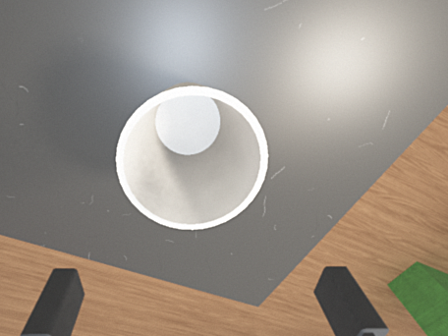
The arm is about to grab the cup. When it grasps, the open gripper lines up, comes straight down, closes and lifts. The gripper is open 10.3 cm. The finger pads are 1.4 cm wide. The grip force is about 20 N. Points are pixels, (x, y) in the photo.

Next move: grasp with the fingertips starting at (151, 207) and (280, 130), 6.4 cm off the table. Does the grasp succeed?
Yes
